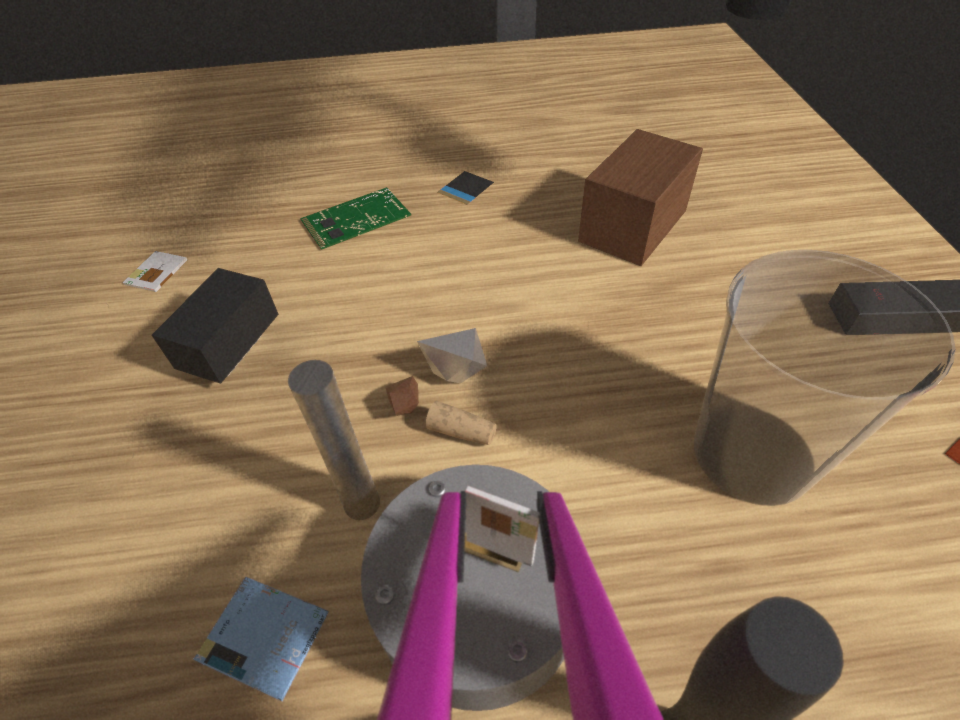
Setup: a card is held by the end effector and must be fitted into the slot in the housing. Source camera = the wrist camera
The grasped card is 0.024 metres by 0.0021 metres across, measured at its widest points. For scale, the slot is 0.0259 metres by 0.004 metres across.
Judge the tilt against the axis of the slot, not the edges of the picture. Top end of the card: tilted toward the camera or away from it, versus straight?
Away
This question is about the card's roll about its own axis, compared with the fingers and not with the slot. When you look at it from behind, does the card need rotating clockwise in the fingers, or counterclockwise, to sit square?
counterclockwise
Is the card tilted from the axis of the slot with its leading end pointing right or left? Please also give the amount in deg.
left, 2 degrees
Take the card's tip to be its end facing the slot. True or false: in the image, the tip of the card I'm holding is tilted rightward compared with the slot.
False
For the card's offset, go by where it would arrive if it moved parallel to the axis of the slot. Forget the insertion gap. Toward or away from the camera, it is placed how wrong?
Too much toward the camera
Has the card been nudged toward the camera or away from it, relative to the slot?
Toward it
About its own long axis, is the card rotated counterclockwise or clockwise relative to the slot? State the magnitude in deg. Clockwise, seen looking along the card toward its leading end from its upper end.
clockwise, 1 degree
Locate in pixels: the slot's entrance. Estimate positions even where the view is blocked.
(484, 548)
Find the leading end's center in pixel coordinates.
(499, 551)
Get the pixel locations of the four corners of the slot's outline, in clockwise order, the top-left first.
(454, 531), (520, 556), (516, 566), (449, 541)
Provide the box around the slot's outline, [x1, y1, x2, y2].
[449, 531, 520, 566]
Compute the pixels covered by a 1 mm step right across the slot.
2.8
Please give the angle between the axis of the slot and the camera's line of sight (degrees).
23 degrees
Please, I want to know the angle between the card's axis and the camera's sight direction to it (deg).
27 degrees
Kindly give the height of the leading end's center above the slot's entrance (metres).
0.010 m
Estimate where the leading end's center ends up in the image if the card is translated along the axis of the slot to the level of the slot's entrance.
(499, 562)
